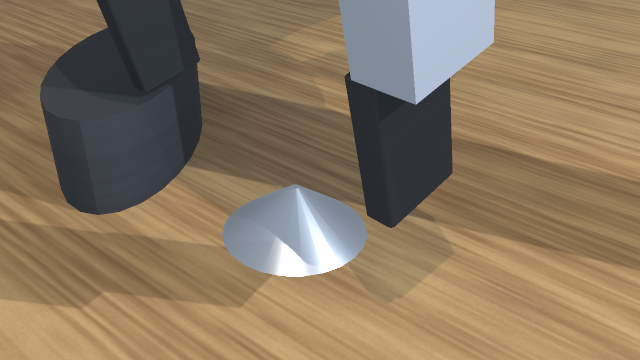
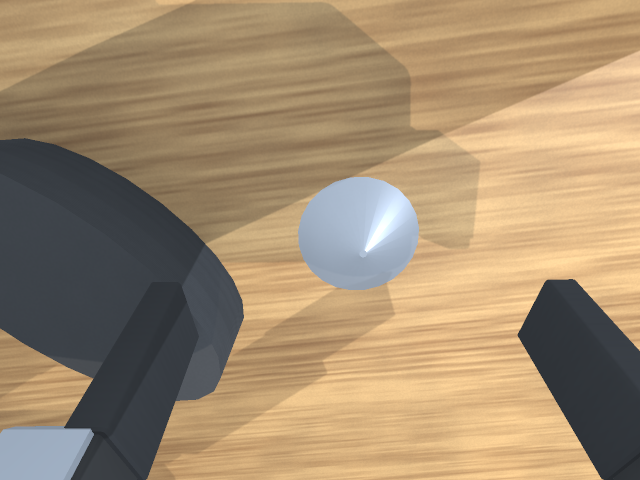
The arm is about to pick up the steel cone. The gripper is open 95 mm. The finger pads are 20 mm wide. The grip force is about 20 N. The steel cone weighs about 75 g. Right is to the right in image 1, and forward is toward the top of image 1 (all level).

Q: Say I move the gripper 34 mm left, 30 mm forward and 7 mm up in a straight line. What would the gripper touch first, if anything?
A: Nothing
